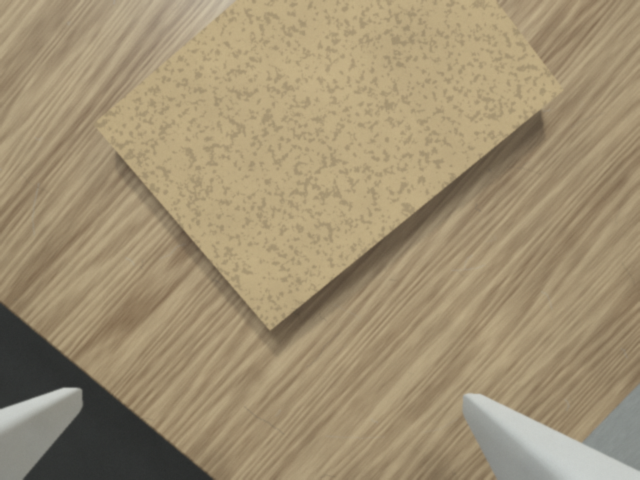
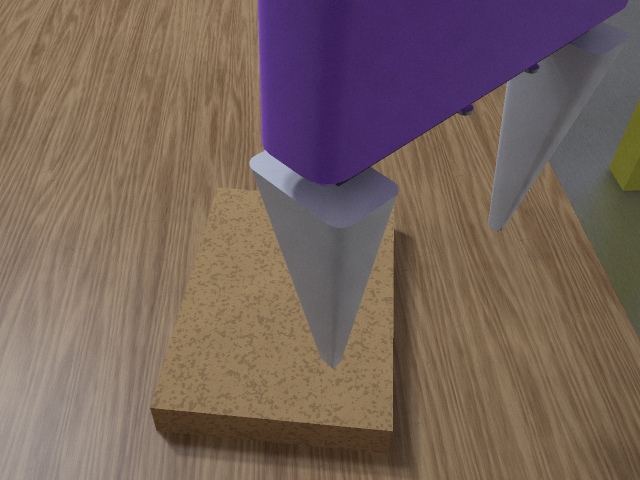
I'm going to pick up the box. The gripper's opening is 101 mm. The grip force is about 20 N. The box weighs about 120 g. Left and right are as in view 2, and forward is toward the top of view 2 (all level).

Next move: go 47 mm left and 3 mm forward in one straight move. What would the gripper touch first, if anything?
Nothing
